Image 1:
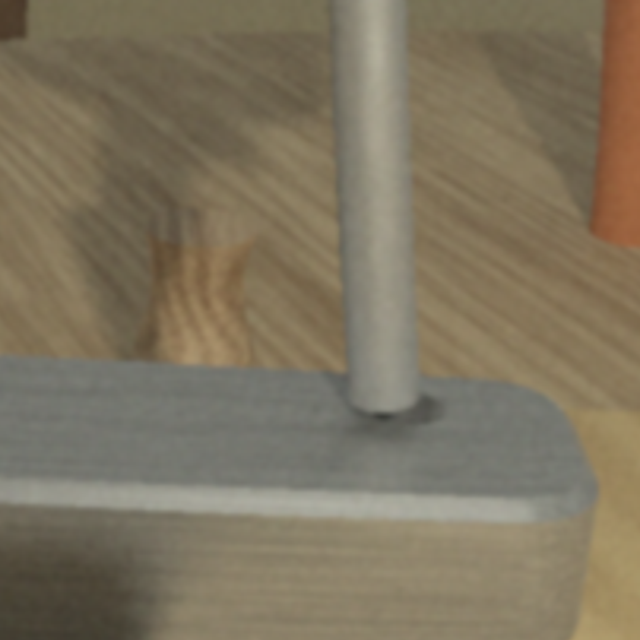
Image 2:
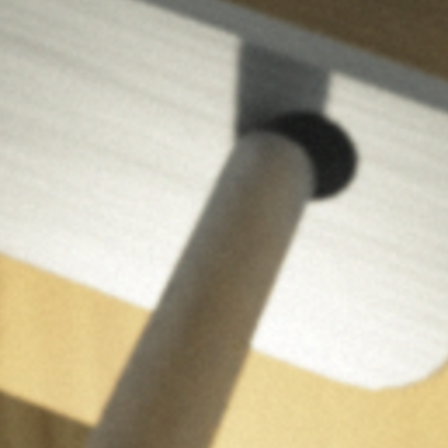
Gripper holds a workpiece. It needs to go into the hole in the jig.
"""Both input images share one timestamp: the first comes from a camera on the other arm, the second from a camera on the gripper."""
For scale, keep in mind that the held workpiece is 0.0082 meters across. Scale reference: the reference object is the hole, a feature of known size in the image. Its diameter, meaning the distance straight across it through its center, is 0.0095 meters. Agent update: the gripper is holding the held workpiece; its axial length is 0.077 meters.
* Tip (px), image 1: [384, 396]
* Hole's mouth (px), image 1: [405, 407]
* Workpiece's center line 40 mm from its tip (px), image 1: [369, 54]
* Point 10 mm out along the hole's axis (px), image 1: [413, 327]
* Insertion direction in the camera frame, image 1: [-0.16, 0.91, 0.38]
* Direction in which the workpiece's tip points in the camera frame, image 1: [-0.03, 0.90, 0.43]
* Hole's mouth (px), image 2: [306, 157]
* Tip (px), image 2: [270, 173]
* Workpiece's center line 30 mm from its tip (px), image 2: [167, 406]
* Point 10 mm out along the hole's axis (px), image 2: [295, 228]
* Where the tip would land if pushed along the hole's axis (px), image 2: [272, 160]
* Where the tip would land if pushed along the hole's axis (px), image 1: [383, 411]
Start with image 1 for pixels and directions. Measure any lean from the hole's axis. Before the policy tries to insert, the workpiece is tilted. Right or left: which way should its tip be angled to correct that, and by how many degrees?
Left, 8 degrees
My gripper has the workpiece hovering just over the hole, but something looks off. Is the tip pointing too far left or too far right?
Too far right.
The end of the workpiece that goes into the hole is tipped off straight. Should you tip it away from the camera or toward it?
toward
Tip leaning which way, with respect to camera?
Away from the camera.
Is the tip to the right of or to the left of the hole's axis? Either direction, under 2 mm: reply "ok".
Left
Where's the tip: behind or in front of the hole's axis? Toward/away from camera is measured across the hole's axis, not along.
In front
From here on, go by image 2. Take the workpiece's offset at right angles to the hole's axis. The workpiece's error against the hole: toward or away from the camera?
Away
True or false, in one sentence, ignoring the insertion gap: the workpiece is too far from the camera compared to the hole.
True, it is too far from the camera.
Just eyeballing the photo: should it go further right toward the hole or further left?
It should go further right.
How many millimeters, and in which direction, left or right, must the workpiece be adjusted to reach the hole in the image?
2.9 mm, right
